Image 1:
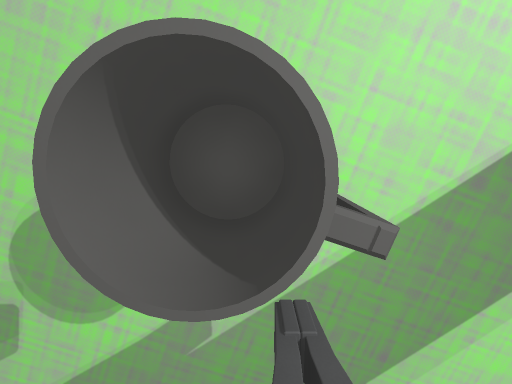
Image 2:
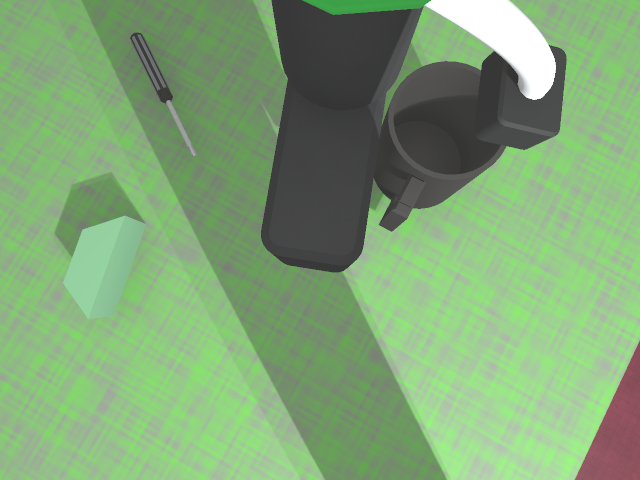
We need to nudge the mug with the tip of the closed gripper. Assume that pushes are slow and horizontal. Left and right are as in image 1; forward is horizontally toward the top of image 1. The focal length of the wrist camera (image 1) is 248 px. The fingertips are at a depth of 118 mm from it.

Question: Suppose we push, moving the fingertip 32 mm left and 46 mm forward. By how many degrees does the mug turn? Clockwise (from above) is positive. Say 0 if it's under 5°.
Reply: 22
